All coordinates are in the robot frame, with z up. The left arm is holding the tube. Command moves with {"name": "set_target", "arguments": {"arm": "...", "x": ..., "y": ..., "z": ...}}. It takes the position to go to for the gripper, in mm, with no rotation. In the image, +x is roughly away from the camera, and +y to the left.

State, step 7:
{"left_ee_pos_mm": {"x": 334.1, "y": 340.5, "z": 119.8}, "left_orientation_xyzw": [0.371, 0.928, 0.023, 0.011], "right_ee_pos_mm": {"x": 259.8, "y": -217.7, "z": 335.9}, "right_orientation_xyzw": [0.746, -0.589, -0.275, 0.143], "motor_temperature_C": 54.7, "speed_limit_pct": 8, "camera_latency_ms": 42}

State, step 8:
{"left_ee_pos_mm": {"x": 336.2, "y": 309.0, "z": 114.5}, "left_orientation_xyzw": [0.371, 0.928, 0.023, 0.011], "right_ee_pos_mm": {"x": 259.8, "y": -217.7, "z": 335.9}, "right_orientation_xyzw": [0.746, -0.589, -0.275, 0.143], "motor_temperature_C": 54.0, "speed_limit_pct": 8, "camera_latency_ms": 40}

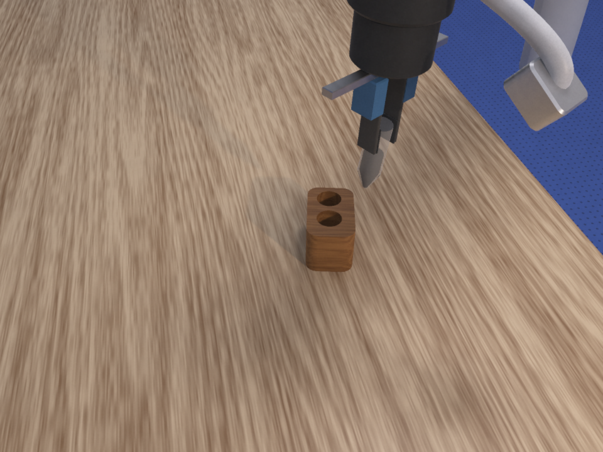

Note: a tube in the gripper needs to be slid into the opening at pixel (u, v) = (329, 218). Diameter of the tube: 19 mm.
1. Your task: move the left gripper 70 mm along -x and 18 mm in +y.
{"name": "set_target", "arguments": {"arm": "left", "x": 266.2, "y": 327.0, "z": 114.5}}
